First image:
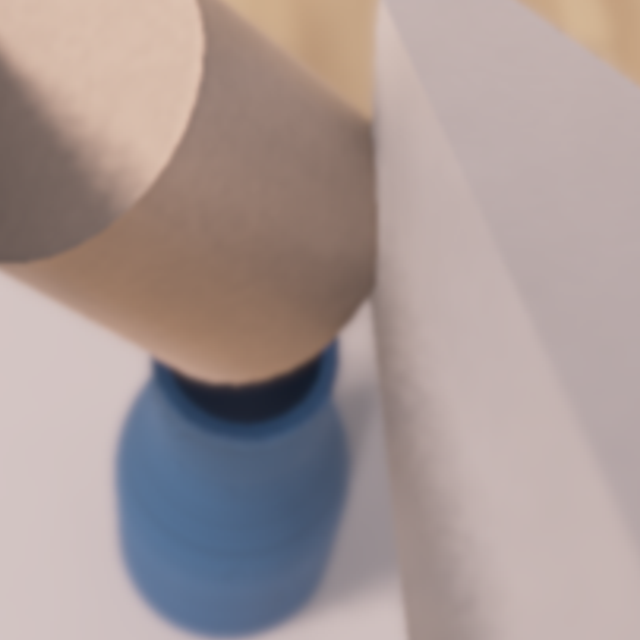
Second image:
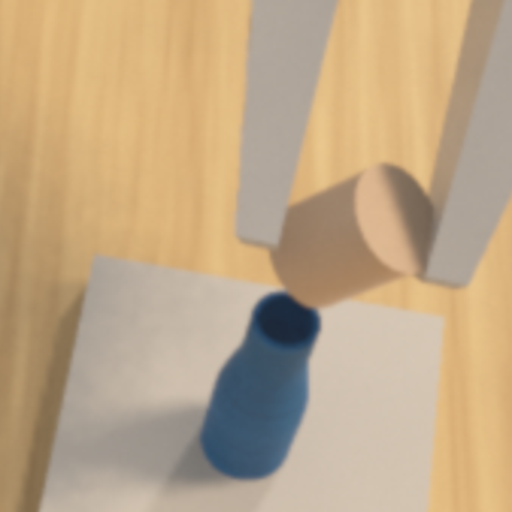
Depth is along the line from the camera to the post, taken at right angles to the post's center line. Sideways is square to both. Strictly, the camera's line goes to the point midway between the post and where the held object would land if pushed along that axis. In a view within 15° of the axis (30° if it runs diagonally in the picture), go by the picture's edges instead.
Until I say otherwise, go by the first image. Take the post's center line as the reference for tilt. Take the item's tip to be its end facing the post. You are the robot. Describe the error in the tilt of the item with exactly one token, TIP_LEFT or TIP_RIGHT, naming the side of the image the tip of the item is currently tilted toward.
TIP_RIGHT
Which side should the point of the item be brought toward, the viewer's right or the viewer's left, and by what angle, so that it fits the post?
The viewer's left, 33°
